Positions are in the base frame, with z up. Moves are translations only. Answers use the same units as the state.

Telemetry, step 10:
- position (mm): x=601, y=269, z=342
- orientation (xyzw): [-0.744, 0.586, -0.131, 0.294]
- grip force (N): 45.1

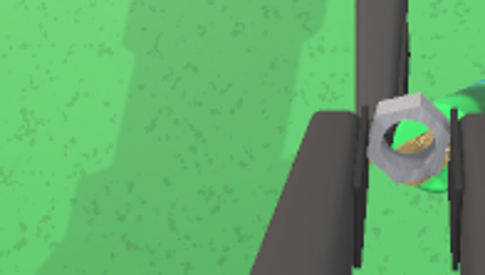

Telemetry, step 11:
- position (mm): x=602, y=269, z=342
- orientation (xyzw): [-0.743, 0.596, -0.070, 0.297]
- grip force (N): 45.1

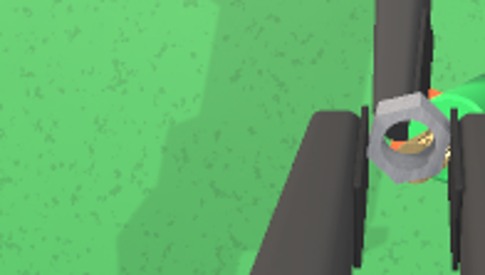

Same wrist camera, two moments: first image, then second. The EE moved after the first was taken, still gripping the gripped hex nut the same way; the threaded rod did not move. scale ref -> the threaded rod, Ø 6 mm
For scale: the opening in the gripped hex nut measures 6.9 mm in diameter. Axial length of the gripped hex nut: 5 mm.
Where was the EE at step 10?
x=601, y=269, z=342
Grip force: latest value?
45.1 N
